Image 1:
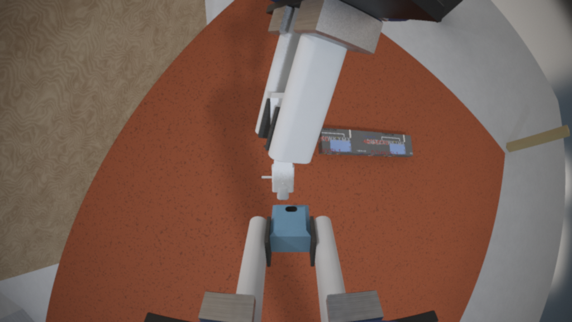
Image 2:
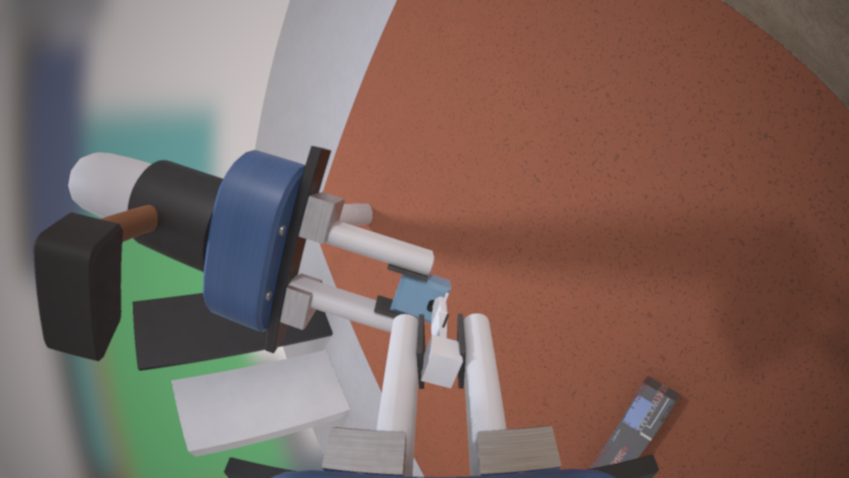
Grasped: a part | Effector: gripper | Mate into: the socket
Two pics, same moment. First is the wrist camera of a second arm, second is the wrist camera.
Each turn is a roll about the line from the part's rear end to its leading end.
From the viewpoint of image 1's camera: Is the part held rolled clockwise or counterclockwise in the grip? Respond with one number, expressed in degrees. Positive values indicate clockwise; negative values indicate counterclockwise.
19

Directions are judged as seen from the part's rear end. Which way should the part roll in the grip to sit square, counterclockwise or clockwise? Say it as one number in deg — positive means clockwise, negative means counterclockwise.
-19

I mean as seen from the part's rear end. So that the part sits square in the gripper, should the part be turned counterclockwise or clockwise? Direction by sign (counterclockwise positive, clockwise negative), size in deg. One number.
19
